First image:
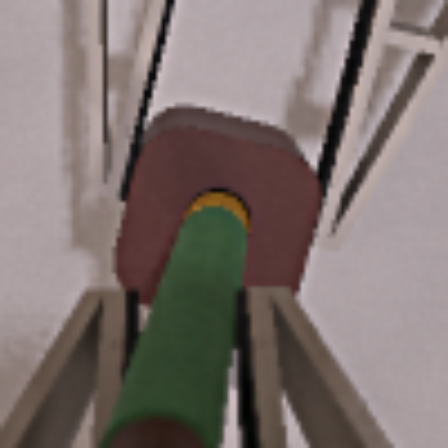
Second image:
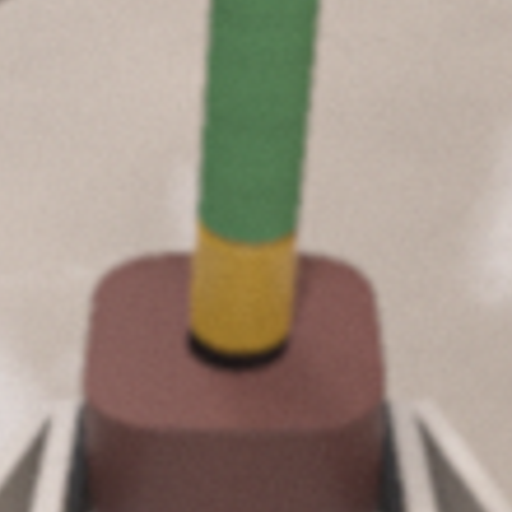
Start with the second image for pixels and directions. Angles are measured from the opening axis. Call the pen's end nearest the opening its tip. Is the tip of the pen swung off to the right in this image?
No.
